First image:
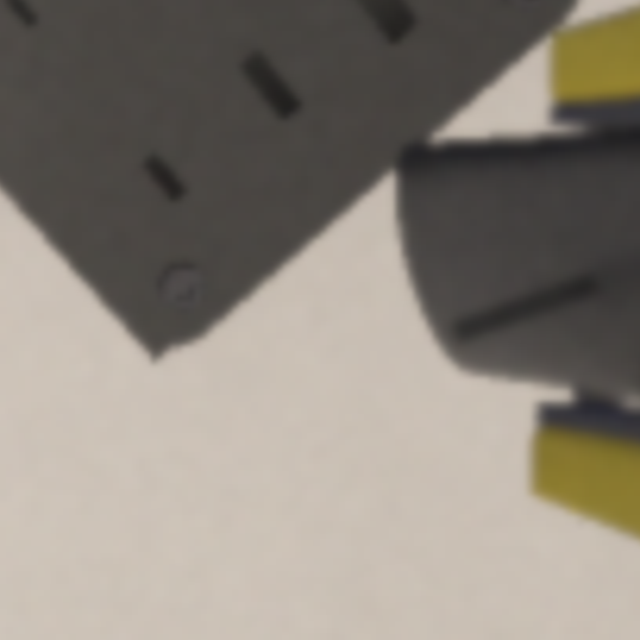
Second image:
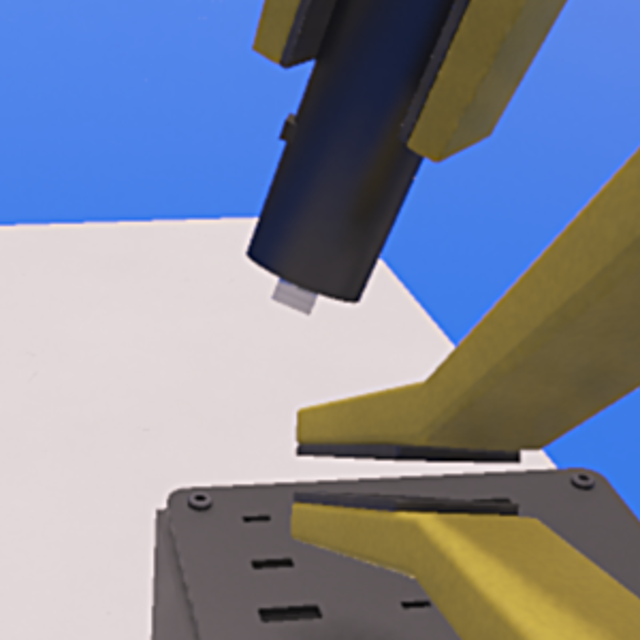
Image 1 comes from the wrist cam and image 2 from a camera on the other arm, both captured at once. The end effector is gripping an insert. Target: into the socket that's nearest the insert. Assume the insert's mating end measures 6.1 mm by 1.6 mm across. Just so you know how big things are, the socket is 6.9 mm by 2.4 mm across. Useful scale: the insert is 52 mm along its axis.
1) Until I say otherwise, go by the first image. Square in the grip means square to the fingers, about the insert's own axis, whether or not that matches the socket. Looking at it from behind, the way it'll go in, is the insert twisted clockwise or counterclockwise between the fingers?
counterclockwise

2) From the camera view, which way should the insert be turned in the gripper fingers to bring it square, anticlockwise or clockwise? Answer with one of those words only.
clockwise

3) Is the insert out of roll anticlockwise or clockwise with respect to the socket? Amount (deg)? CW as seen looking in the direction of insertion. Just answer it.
26 degrees clockwise

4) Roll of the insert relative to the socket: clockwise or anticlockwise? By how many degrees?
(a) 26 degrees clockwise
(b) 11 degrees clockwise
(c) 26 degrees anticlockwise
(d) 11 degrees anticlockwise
a

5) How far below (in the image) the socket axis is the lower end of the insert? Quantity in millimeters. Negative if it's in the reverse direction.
2.3

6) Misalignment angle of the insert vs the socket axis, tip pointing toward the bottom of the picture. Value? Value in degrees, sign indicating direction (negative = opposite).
16

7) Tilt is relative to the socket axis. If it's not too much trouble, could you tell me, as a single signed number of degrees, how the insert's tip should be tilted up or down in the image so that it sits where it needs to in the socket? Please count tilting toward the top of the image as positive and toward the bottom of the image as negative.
+16°

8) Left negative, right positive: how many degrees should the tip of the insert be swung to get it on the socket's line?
2°

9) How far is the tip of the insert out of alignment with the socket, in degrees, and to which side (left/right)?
2 degrees, left
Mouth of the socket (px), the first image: [270, 85]
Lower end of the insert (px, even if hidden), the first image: [417, 257]
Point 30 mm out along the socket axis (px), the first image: [388, 174]
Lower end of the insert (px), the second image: [291, 305]
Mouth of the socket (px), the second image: [272, 563]
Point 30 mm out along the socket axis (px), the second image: [289, 401]
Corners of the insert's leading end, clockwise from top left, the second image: [273, 294], [312, 310], [309, 316], [270, 299]
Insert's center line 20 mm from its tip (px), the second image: [339, 184]
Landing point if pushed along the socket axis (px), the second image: [266, 550]
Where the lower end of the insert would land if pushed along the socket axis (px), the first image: [241, 113]

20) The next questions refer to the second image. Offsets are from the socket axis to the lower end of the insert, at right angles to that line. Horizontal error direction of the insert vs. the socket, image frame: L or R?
L

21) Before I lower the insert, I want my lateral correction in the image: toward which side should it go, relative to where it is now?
The right.

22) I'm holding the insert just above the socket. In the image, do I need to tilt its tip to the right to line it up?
Yes

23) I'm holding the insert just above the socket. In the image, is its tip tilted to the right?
No
